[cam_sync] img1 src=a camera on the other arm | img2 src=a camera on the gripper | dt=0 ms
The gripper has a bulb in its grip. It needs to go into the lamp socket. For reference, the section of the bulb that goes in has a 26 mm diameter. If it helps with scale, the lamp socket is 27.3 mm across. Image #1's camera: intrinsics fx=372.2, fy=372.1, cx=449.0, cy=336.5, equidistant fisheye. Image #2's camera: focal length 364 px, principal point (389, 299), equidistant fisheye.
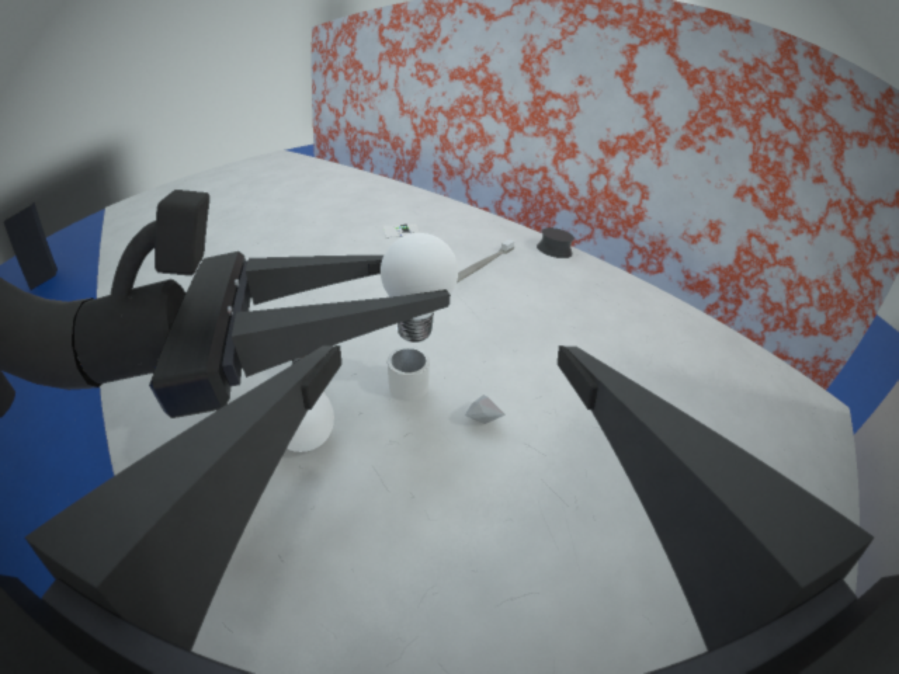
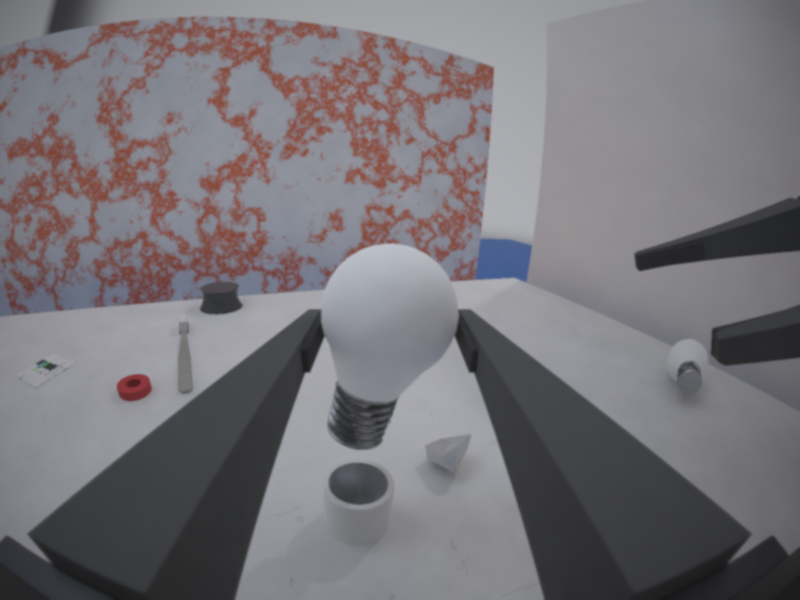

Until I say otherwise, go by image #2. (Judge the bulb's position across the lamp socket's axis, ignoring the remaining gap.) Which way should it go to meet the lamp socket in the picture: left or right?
Right
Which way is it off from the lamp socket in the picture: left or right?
Left
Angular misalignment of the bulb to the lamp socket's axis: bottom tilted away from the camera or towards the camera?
Away
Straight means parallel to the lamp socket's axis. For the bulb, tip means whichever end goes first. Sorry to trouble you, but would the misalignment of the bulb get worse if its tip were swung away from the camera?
Yes
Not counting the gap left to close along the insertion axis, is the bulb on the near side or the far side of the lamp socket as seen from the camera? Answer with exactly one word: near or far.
far
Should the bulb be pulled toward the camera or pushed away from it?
pulled
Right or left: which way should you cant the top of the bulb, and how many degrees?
Left, 11 degrees
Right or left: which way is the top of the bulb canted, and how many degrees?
Right, 11 degrees
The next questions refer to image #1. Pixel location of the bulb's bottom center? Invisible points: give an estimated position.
(414, 330)
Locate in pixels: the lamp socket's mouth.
(408, 360)
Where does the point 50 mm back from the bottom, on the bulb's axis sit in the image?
(418, 278)
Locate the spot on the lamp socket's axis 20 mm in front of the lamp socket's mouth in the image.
(408, 340)
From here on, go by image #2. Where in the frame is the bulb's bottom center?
(355, 430)
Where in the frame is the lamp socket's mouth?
(358, 482)
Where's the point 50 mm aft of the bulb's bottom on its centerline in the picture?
(385, 327)
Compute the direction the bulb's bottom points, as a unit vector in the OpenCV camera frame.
[-0.26, 0.91, 0.32]
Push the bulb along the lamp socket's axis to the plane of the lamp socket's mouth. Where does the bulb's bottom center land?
(354, 474)
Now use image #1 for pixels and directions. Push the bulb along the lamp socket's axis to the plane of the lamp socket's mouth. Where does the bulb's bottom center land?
(414, 357)
